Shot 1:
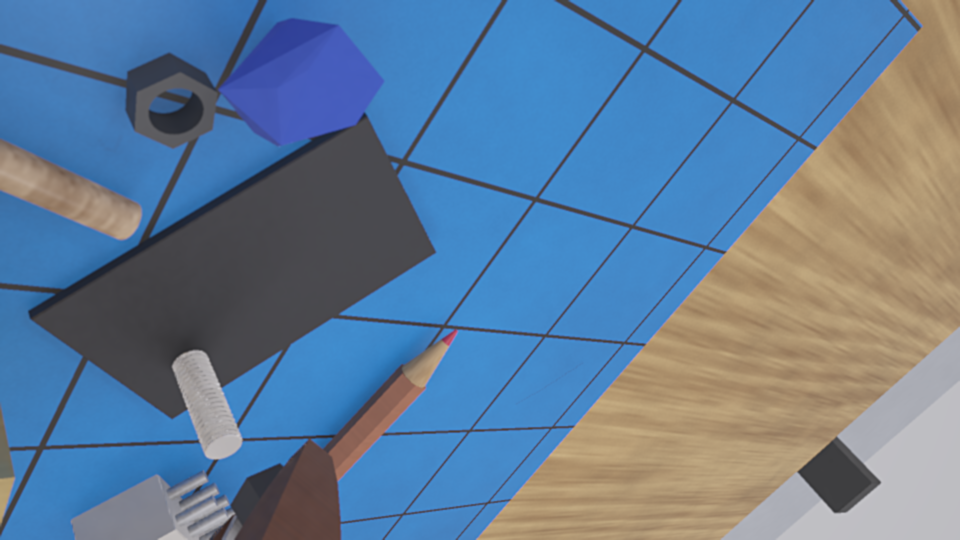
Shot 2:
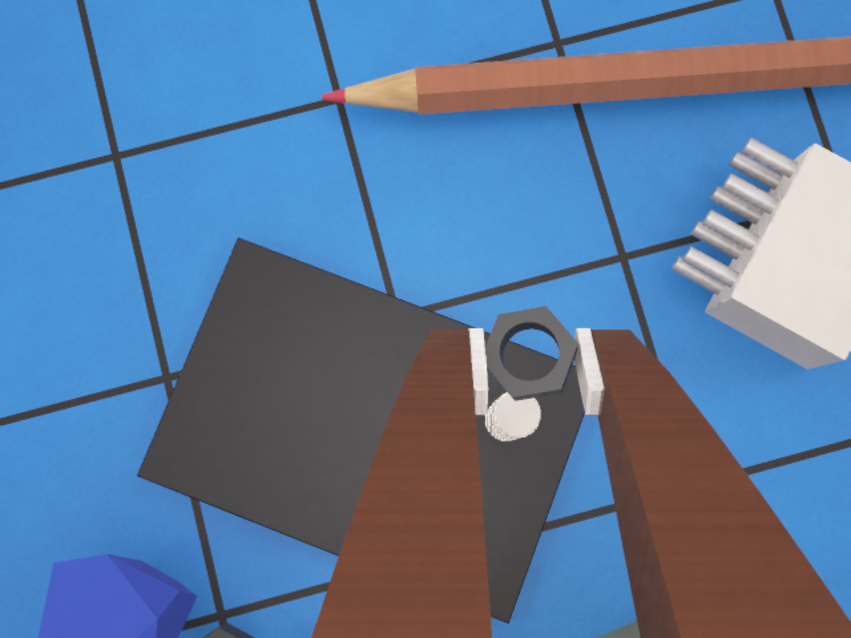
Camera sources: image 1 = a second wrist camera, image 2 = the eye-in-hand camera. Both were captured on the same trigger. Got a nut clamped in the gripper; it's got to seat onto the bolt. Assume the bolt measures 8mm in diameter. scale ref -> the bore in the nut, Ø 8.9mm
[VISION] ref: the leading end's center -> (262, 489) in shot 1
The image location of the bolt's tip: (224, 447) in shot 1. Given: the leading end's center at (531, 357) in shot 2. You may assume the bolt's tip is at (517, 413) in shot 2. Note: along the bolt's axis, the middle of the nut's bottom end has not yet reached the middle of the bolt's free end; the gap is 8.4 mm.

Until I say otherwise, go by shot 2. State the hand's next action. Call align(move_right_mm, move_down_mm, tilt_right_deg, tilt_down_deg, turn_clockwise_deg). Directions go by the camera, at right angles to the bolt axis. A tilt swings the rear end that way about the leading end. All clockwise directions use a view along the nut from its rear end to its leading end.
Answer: align(-1.5, 8.4, 9, 1, 0)

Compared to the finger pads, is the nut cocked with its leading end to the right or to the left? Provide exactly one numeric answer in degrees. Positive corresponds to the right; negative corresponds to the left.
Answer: 9

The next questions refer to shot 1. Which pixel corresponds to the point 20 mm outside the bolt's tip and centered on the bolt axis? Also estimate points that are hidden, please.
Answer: (256, 528)

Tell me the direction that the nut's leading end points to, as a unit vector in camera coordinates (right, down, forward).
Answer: [-0.60, -0.54, 0.58]

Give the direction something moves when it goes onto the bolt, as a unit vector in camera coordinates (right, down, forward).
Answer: [-0.49, -0.65, 0.58]

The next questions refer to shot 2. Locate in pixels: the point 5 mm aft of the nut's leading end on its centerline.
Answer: (529, 352)

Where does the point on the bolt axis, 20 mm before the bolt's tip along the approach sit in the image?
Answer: (530, 406)

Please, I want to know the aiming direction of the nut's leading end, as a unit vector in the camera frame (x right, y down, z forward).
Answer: [0.15, 0.17, 0.97]

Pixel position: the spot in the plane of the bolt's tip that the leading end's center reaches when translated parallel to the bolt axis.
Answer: (526, 362)

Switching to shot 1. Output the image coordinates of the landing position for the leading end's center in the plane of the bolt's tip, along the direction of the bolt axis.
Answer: (249, 457)
